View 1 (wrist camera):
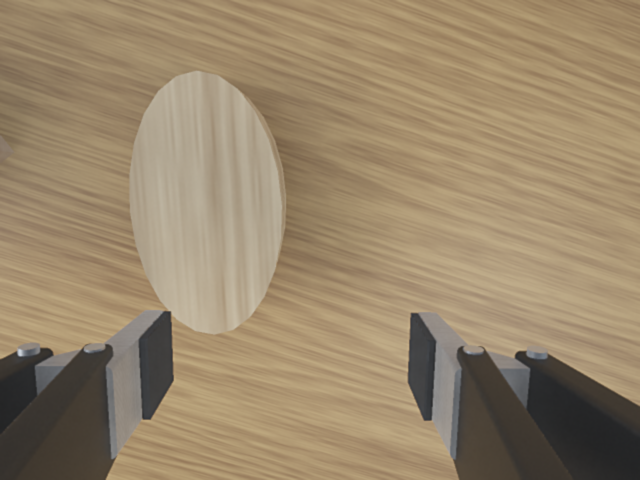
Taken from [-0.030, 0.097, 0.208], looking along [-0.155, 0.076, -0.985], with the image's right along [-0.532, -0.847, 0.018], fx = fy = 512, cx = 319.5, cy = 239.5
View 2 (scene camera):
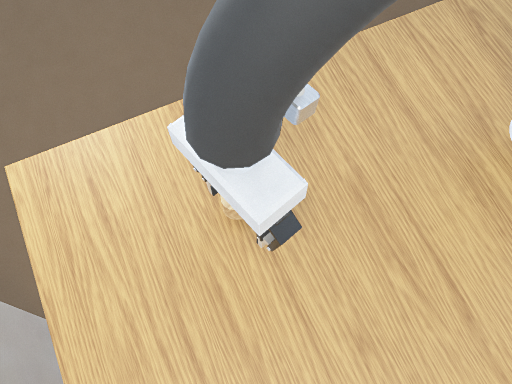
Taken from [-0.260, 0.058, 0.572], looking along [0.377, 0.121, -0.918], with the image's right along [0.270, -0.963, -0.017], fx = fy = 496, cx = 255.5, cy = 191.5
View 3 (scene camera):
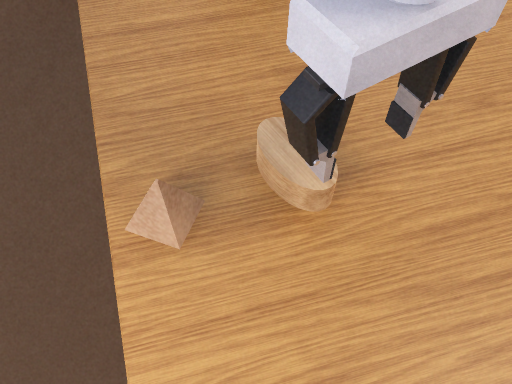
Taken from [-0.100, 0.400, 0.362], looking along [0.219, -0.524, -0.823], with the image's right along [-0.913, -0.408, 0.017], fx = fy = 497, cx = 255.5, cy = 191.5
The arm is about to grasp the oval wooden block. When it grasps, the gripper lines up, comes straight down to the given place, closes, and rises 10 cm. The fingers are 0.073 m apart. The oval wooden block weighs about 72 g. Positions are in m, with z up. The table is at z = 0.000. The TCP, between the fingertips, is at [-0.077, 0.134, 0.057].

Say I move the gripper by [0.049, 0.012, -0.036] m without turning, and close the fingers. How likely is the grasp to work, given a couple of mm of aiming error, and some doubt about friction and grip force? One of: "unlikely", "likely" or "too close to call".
likely

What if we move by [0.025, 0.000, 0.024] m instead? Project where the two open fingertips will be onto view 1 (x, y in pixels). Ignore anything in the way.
[91, 302] and [376, 304]
